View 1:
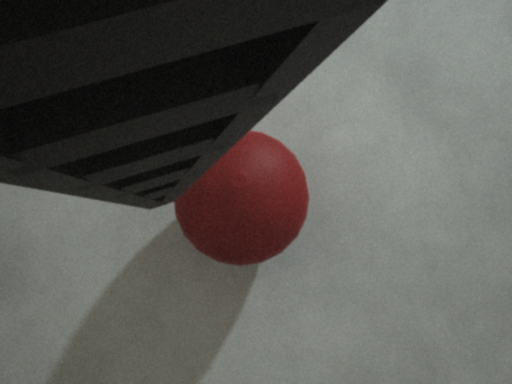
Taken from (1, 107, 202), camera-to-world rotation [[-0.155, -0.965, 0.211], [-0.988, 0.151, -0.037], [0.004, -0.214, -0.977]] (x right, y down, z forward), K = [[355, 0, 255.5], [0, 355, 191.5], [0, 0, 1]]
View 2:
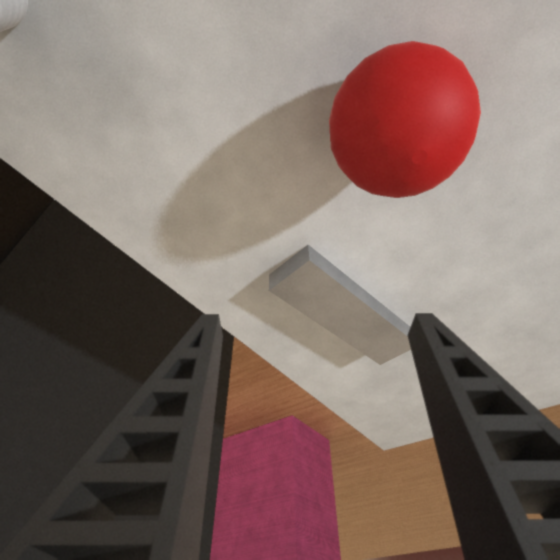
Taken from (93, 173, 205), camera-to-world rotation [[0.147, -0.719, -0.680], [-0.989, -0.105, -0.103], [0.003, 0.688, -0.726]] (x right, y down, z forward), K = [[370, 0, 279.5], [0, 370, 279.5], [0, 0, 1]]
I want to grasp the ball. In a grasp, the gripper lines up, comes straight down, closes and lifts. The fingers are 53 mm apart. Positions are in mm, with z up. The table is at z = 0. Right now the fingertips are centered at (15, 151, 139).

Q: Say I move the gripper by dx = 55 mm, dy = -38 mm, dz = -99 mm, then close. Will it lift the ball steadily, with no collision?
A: No.
